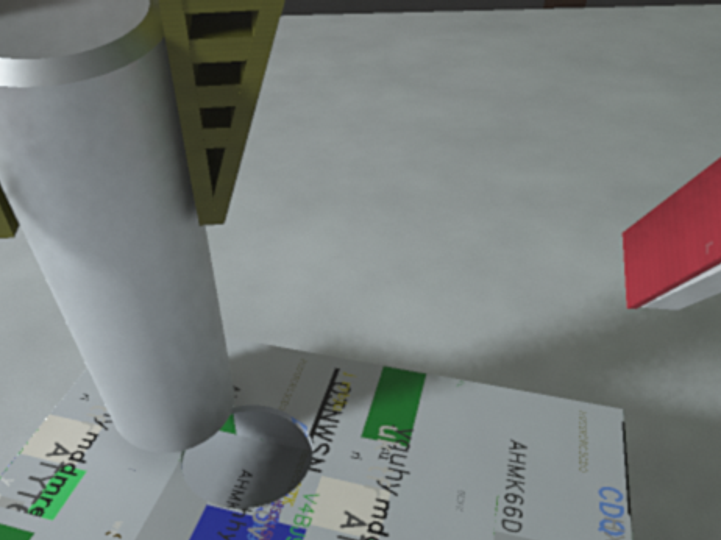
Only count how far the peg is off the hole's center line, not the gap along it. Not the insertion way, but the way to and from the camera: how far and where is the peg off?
15.4 mm too far from the camera
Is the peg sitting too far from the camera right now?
Yes
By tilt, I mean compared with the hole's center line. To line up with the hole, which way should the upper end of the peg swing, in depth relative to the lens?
Away from the lens
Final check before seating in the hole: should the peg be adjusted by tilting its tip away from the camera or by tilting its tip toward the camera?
It should be adjusted by tilting its tip 10° toward the camera.
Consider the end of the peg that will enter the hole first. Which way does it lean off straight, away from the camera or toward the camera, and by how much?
Away from the camera, 10°
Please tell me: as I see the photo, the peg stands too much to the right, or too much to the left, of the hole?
Too much to the left
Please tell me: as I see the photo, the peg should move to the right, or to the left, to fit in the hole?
To the right
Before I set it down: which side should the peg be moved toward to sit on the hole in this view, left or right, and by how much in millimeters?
Right, 13.2 millimeters
